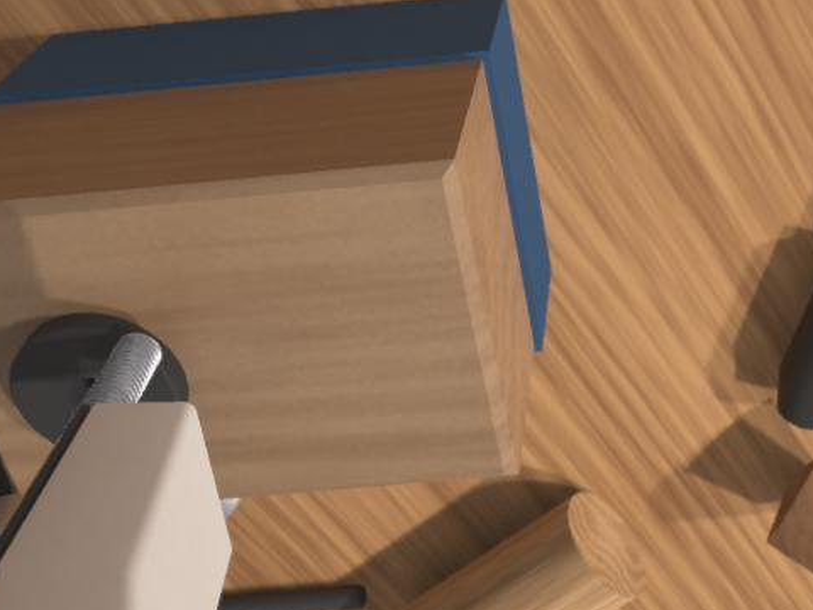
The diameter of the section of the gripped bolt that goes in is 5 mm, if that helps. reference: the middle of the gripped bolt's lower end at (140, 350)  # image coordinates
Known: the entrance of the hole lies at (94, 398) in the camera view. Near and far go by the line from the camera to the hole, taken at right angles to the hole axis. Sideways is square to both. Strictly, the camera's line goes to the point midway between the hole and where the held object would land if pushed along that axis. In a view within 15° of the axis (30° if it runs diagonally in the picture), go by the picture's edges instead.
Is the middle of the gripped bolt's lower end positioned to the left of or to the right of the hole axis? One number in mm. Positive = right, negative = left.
1.6
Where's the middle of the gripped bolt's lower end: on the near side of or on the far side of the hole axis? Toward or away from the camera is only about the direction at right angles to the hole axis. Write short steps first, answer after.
Tip at (140, 350), hole at (94, 398)
Gap along the axis ≈ 0.2 mm
Pushed straight in, it lands at (140, 349)
Its miss has a component of 64.9 px to the near side
Scale that way ≈ 6.78 px/mm
Offset = 64.9 / 6.78 = 9.6 mm
Final answer: Near side
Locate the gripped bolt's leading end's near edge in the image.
(149, 335)
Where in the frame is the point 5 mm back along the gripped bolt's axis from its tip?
(125, 375)
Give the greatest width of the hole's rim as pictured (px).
54
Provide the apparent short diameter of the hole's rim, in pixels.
38
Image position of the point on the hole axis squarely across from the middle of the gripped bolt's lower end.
(93, 399)
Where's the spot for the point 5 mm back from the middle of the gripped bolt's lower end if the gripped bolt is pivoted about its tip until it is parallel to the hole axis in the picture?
(125, 375)
